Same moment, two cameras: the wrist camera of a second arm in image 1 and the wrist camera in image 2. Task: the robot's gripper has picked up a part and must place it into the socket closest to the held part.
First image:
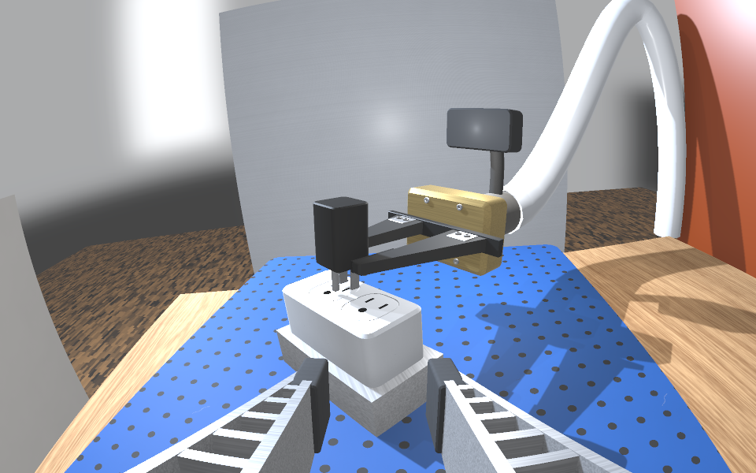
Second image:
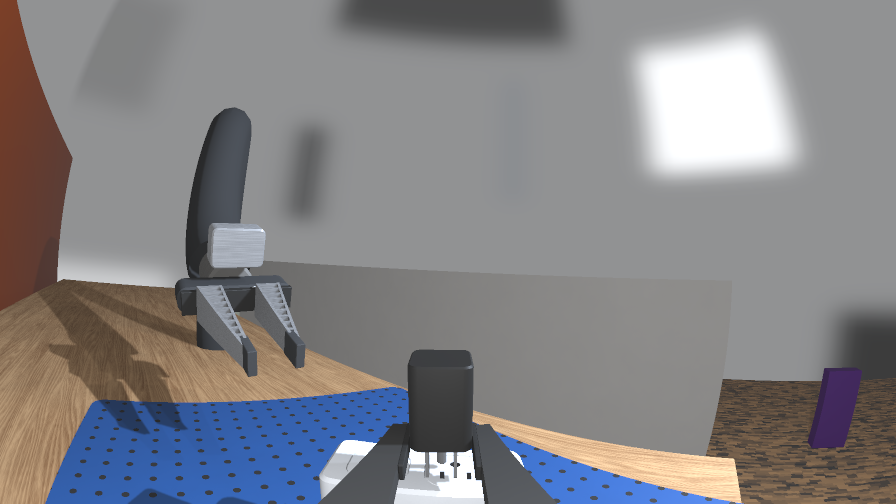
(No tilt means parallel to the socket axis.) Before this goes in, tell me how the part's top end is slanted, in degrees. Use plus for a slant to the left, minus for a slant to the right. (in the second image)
+3°
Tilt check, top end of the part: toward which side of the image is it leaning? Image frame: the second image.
Left
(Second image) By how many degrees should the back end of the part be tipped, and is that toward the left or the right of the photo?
3°, toward the right.
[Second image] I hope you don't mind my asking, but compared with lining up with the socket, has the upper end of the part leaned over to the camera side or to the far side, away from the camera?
Camera side
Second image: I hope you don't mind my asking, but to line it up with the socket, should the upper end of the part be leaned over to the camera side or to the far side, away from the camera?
Far side
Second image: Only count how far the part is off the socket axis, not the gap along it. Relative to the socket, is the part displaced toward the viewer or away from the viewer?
Toward the viewer
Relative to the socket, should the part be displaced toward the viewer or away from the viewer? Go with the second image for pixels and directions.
Away from the viewer
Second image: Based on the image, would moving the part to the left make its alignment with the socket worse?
Yes
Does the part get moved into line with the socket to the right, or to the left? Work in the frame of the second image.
right
